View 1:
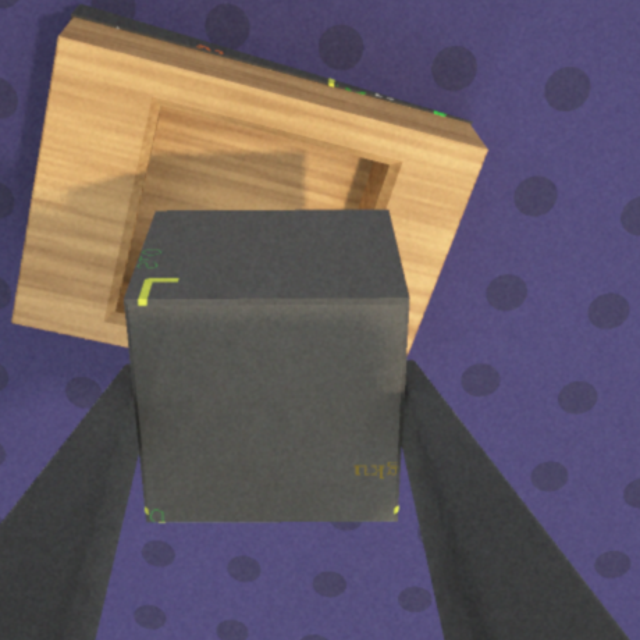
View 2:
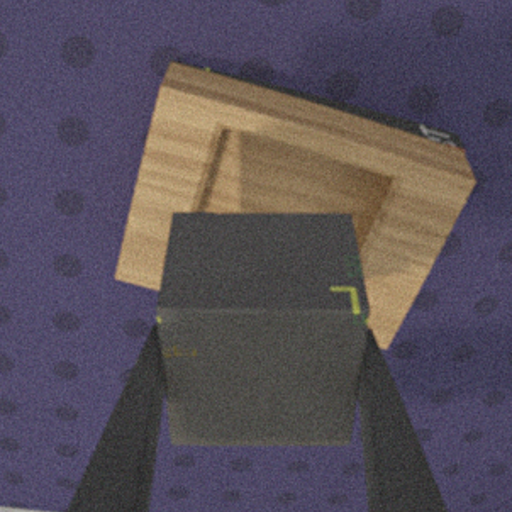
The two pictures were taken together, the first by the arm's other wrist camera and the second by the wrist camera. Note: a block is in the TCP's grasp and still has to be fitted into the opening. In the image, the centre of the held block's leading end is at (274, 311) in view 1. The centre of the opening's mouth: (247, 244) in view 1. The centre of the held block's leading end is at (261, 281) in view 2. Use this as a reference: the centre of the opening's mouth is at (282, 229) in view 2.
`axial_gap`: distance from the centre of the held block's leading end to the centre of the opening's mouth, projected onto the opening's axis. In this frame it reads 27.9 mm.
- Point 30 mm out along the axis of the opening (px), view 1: (248, 309)
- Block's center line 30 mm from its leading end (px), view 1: (270, 395)
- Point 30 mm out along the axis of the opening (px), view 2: (280, 292)
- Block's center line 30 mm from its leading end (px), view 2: (261, 363)
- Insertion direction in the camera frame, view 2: [0.05, -0.57, 0.82]
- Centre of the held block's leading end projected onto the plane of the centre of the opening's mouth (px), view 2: (265, 223)
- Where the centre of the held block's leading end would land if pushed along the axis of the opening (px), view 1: (270, 250)
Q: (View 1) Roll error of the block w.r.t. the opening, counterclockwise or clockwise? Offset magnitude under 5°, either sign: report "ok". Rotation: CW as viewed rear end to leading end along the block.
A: Counterclockwise
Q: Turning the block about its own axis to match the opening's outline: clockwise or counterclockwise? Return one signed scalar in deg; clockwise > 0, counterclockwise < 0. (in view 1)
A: 16
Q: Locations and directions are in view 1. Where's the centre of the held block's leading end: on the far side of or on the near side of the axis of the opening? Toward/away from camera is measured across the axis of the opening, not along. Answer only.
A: Far side
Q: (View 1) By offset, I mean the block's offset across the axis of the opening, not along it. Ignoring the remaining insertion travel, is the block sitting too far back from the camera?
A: Yes.
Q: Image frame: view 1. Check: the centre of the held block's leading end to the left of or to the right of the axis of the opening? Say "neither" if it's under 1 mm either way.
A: Right
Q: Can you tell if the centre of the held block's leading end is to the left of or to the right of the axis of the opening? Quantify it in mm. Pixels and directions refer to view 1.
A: Right, 5 mm
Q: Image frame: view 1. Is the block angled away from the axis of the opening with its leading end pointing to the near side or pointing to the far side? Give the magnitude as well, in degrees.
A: Far side, 1°
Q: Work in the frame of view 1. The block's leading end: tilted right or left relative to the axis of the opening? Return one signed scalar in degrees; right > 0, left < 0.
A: 3
